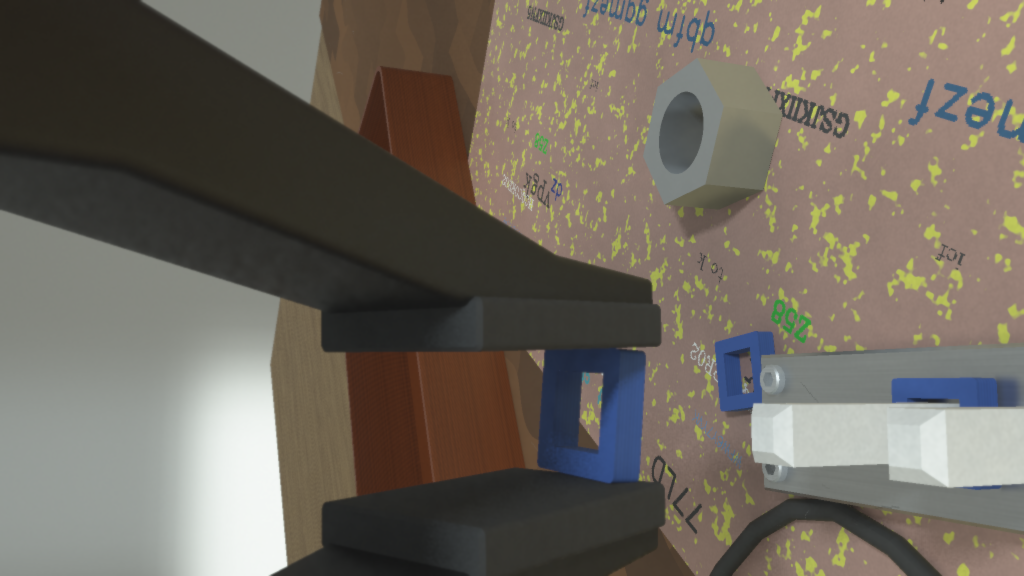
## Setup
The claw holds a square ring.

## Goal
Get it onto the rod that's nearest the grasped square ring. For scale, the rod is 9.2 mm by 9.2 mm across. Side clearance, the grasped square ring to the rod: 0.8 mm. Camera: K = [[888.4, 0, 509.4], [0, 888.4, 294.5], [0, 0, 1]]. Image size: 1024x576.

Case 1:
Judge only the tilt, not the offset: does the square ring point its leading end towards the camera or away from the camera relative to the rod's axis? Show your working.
Leading end at (603, 411)
10 mm back along its center line: (545, 409)
If it were straight, that would be at (538, 412)
The difference has a component of 5.6 px towards the camera
At about 2.94 px/mm, that's 5.6 / 2.94 = 1.9 mm
Its back end leans asin(1.9 / 10) = 11° that way, so its leading end points away from the camera
=> Away
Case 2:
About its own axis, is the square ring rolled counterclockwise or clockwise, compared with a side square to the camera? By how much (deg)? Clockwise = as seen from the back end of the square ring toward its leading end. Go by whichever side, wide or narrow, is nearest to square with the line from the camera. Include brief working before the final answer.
Across its leading end, its midline runs from (599, 474) to (606, 349)
Square to the camera, that would run from (601, 475) to (605, 349)
So it's rolled about 3° clockwise
=> Clockwise, 3 degrees
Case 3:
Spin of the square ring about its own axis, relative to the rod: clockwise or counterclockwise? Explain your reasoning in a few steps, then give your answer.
Across its leading end, its midline runs from (599, 474) to (606, 349)
Matched to the rod, that would run from (601, 475) to (605, 349)
So it's rolled about 2° clockwise
=> Clockwise
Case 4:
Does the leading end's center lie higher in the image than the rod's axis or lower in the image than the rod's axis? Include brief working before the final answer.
Leading end at (603, 411), rod at (762, 434)
Gap along the axis ≈ 27.2 mm
Pushed straight on, it lands at (761, 410)
Its miss has a component of 23.8 px up in the image
Scale that way ≈ 6.62 px/mm
Offset = 23.8 / 6.62 = 3.6 mm
=> Higher
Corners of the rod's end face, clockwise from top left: (751, 416), (772, 417), (773, 453), (752, 450)
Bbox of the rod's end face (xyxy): [751, 416, 773, 453]
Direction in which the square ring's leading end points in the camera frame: [0.84, 0.11, 0.53]
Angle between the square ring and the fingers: 18 degrees
